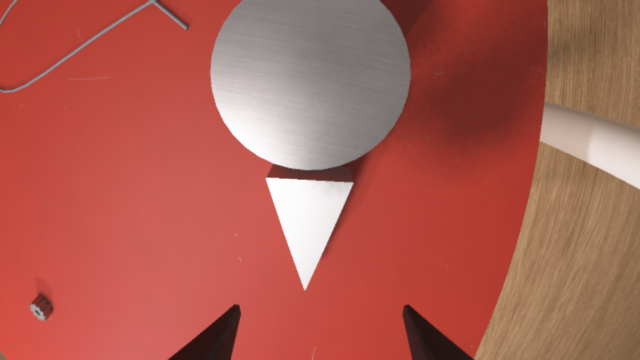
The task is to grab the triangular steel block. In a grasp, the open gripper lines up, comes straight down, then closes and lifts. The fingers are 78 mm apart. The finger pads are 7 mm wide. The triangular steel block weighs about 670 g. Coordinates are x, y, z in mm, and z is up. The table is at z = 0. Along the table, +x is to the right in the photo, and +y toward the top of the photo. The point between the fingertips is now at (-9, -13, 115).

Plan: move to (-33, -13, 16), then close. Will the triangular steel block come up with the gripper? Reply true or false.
true
